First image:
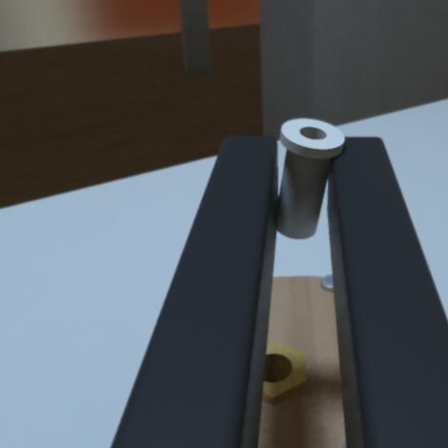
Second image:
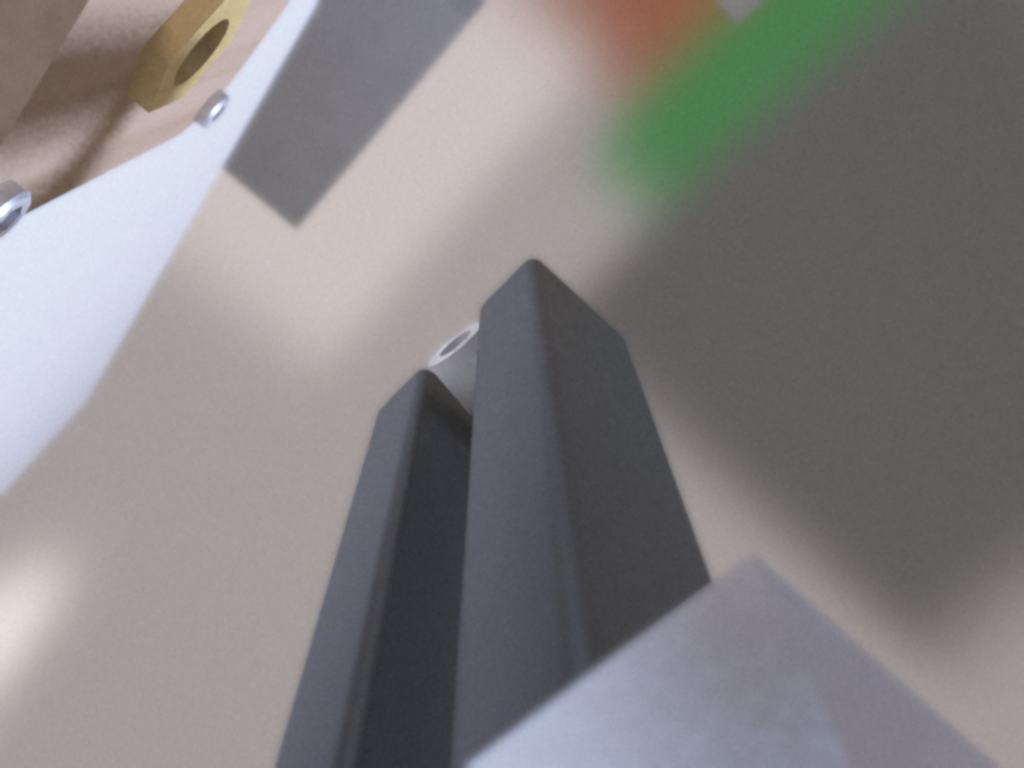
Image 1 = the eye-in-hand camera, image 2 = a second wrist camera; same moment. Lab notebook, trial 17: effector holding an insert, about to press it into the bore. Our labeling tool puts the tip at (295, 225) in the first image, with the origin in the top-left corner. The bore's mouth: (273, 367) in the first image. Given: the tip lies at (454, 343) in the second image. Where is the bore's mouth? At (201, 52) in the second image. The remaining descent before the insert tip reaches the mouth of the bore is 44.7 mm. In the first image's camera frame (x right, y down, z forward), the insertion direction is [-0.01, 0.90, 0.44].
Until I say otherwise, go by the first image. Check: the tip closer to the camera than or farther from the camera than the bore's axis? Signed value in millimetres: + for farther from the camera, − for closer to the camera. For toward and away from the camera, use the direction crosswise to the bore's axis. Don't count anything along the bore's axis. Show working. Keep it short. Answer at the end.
The first image: tip at (295, 225), bore at (273, 367)
The second image: tip at (454, 343), bore at (201, 52)
Let g be the gap along the axis, d the offset away from the first image's camera, and s the offset to the right in the first image
s ≈ 5.6 mm
In the first image it looks 27.9 mm out along the axis: 0.7 g + 0.72 d - 0.02 s = 27.9
In the second image it looks 43.3 mm out along the axis: 0.98 g + 0.19 d + 0.06 s = 43.3
Solving: g = 44.7 mm, d = -4.6 mm
=> -4.6
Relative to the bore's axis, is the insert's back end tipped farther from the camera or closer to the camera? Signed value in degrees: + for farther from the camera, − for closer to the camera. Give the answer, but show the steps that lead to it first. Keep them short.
If it were straight, the insert would be seen about 59° from end-on
It's seen about 54° from end-on
Its back end leans 59 - 54 = 5° closer to the camera, so its tip points farther from the camera
=> -5
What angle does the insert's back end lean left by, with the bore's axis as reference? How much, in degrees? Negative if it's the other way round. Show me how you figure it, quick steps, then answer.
Tip at (295, 225)
20 mm back along its center line: (311, 142)
If it were straight, that would be at (295, 137)
The difference has a component of 15.4 px right
At about 5.19 px/mm, that's 15.4 / 5.19 = 3.0 mm
Its back end leans asin(3.0 / 20) = 9° that way, so its tip points left
=> -9
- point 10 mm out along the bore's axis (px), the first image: (272, 337)
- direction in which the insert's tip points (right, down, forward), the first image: [-0.16, 0.84, 0.52]
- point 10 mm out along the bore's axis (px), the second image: (272, 114)
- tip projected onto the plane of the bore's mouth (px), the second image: (160, 95)
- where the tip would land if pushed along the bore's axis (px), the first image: (295, 380)
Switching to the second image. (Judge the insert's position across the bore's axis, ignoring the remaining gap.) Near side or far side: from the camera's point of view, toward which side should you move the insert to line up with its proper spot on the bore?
Far side
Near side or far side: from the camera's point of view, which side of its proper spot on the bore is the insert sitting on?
Near side
